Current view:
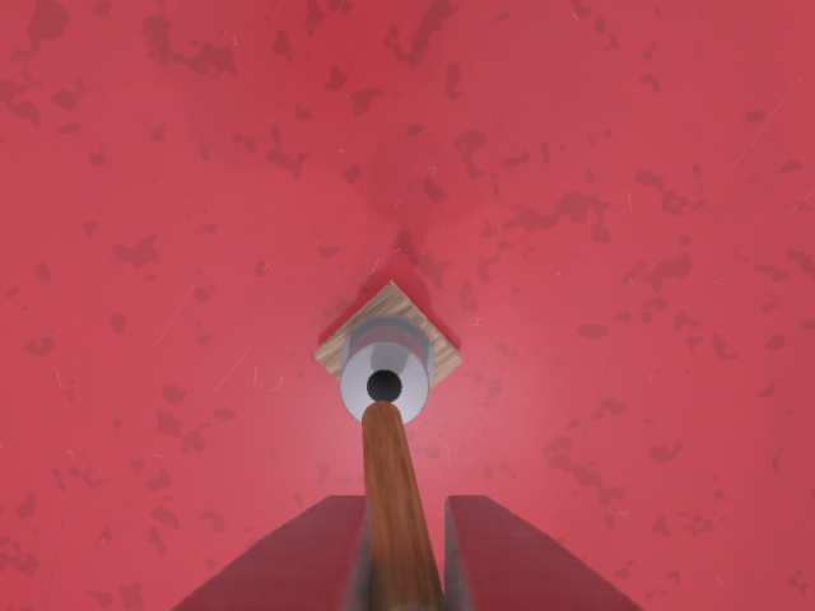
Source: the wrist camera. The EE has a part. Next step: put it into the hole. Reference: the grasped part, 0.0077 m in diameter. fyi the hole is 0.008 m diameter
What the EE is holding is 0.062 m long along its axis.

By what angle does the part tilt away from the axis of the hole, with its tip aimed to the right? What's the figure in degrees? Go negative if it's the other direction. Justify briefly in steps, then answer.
Tip at (381, 418)
50 mm back along its center line: (402, 570)
If it were straight, that would be at (362, 569)
The difference has a component of 40.0 px to the right
At about 8.9 px/mm, that's 40.0 / 8.9 = 4.5 mm
Its back end leans asin(4.5 / 50) = 5° that way, so its tip points to the left
Final answer: -5
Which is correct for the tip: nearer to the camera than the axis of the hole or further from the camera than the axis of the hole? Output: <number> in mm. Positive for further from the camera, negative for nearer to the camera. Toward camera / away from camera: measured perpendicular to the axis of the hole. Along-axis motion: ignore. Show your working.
Tip at (381, 418), hole at (384, 386)
Gap along the axis ≈ 17.6 mm
Pushed straight in, it lands at (384, 392)
Its miss has a component of 5.4 px further from the camera
Scale that way ≈ 4.32 px/mm
Offset = 5.4 / 4.32 = 1.2 mm
Final answer: 1.2
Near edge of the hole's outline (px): (386, 369)
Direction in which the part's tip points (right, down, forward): [-0.09, -0.15, 0.98]
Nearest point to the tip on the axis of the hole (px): (380, 412)
